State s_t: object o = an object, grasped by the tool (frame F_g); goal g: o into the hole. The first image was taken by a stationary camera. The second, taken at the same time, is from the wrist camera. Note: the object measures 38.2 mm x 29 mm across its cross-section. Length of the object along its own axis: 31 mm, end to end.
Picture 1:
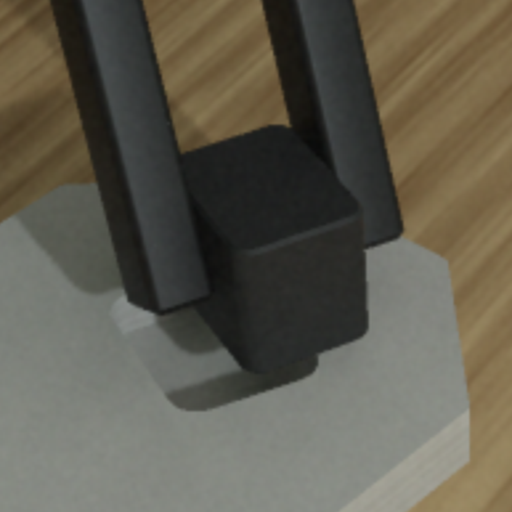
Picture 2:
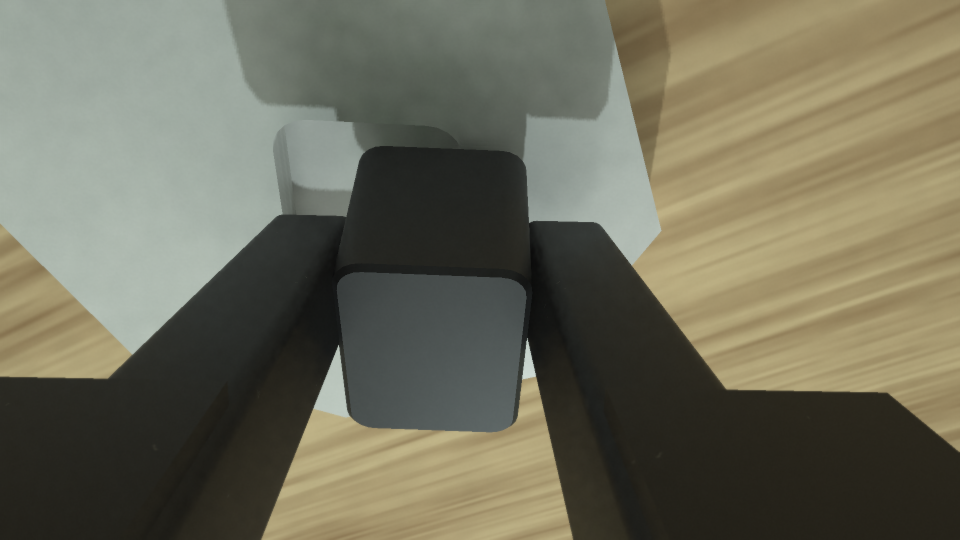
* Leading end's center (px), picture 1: (272, 308)
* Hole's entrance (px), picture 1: (213, 335)
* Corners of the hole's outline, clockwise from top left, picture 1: (100, 302), (243, 257), (329, 370), (181, 419)
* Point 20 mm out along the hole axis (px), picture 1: (208, 258)
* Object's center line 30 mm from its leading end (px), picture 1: (263, 190)
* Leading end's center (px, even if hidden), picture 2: (442, 232)
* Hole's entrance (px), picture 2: (371, 219)
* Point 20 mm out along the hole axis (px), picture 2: (359, 295)
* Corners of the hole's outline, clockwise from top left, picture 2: (268, 118), (464, 127), (455, 301), (294, 294)
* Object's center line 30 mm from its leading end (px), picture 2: (432, 354)
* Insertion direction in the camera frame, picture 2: [0.00, -0.69, 0.72]
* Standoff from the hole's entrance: 2.5 mm
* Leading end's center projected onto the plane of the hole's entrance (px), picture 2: (442, 223)
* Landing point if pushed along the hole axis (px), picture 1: (272, 317)

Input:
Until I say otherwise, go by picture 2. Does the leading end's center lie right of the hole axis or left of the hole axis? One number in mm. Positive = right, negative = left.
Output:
13.4

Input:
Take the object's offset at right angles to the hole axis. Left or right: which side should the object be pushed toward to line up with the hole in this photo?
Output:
left

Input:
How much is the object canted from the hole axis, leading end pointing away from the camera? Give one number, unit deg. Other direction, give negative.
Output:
0.9

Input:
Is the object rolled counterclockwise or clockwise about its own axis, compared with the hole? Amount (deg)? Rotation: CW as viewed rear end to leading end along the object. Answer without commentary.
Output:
Counterclockwise, 1.1°

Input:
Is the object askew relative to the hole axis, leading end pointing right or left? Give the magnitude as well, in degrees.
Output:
Right, 1.1°

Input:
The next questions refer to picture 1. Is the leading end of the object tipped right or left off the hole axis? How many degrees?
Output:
Right, 1.3°

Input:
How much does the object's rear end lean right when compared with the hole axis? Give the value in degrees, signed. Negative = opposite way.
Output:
-1.3
